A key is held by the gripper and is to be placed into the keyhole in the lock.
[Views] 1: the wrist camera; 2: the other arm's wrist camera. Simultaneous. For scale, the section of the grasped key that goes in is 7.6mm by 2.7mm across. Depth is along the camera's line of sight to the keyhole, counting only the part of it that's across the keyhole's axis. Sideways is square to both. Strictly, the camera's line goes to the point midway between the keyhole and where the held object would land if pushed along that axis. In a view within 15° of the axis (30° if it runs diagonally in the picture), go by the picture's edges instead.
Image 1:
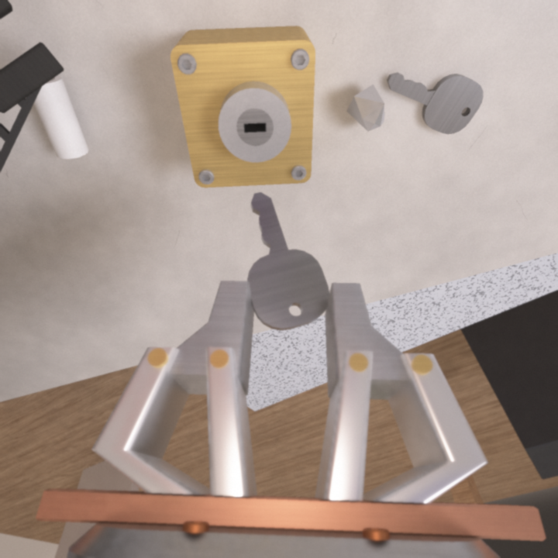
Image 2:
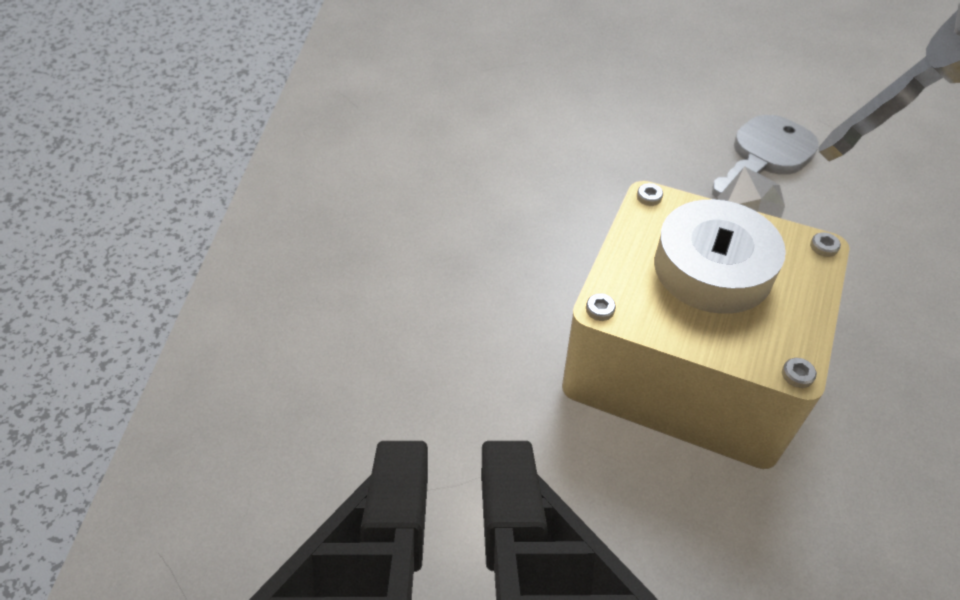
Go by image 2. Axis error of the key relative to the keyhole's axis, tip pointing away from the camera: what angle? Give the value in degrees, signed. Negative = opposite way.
-18
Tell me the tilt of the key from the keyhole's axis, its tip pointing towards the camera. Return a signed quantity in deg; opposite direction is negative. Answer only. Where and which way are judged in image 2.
18
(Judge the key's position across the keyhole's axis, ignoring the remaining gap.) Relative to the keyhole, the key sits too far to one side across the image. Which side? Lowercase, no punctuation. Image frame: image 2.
right
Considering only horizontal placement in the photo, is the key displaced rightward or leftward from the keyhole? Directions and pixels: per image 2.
It's displaced rightward.
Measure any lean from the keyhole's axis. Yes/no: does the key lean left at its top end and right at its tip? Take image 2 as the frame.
no
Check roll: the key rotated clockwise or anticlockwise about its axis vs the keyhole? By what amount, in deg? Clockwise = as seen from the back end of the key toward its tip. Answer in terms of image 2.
clockwise, 1°
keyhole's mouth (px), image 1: (255,127)
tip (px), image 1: (257,194)
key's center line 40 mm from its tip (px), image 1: (294,308)
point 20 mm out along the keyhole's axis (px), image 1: (255,150)
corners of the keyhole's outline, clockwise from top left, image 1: (243,123), (265,122), (266,131), (244,132)
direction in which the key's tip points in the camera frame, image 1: [-0.29, -0.92, 0.27]
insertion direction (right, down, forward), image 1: [-0.05, -0.67, 0.74]
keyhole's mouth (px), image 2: (722,241)
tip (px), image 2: (823,154)
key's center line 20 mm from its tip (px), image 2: (924,75)
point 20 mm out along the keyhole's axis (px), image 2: (747,171)
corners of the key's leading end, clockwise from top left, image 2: (818,147), (828,157), (828,161), (818,152)
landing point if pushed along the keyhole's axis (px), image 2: (776,257)
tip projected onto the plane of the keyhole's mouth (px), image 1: (256,158)
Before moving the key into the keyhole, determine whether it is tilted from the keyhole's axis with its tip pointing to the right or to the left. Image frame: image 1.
left
